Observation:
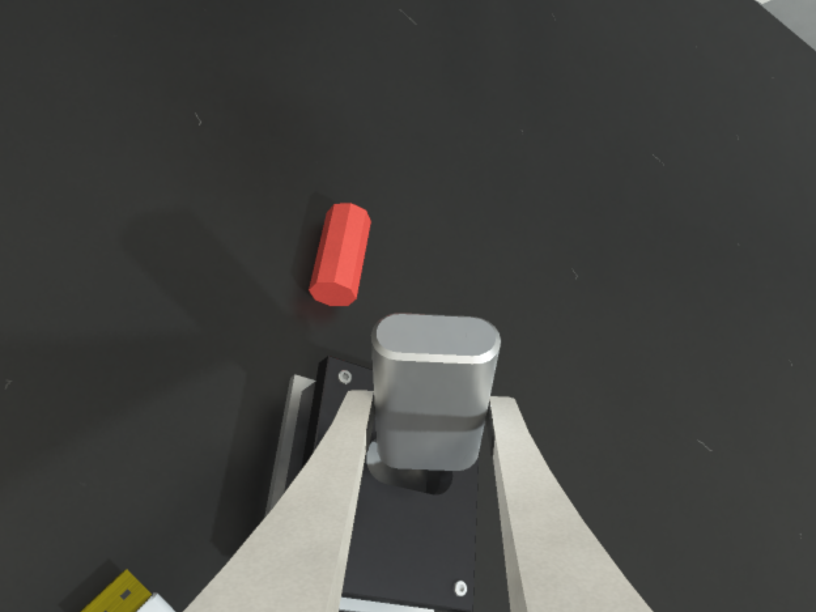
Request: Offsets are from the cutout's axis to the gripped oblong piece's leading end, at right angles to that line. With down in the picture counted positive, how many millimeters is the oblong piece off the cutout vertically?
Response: -2 mm

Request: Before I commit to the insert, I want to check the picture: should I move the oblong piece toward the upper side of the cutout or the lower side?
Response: Move it toward the lower side in the picture.

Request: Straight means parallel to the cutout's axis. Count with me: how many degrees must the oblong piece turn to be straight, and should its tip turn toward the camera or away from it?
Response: 23.5 degrees, toward the camera.

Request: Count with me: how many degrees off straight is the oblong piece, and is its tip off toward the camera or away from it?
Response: 23.5 degrees, away from the camera.

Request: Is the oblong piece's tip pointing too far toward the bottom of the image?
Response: Yes

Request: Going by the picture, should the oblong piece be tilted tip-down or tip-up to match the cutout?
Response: tip-up

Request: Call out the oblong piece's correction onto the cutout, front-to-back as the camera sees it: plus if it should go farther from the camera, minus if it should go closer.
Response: -1 mm

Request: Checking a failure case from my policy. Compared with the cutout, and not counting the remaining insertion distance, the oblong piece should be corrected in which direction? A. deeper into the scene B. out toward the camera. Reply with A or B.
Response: B

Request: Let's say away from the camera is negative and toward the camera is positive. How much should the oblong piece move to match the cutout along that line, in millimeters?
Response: +1 mm
